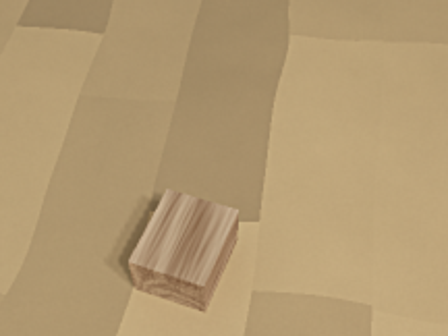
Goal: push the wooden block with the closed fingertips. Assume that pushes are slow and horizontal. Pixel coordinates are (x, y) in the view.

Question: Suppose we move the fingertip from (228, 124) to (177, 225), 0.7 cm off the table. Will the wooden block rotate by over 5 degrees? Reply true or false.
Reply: true
